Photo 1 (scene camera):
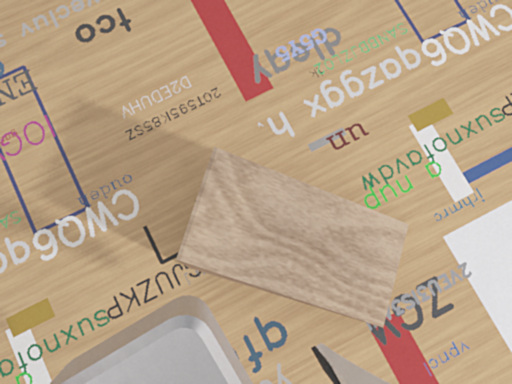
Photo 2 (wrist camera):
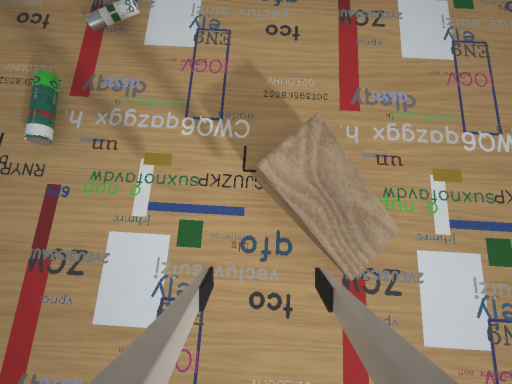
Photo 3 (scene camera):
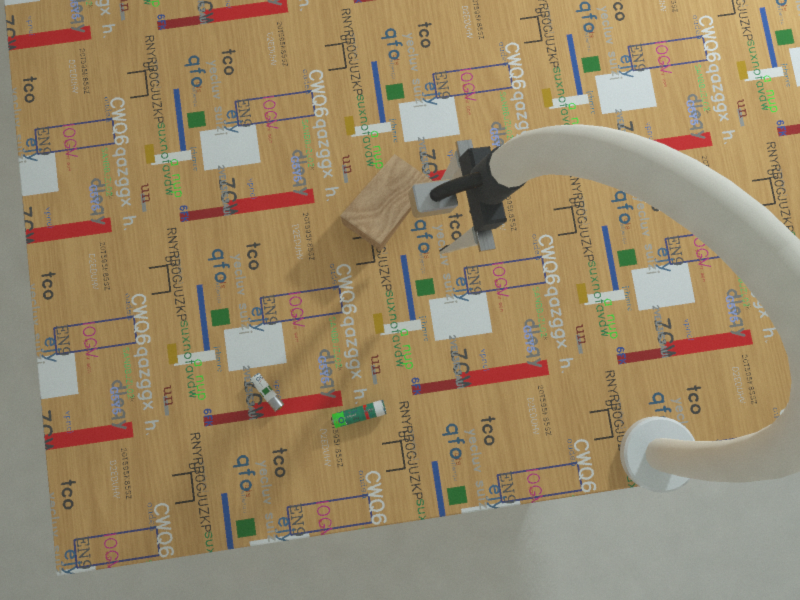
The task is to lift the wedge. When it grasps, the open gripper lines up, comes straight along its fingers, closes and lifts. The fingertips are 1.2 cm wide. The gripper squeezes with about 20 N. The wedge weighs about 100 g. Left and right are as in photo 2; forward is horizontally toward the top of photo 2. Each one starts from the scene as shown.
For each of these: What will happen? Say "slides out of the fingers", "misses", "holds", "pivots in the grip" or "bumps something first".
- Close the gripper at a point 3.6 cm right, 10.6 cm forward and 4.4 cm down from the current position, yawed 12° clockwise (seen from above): slides out of the fingers
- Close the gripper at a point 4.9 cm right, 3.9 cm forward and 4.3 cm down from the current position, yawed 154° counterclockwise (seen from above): bumps something first
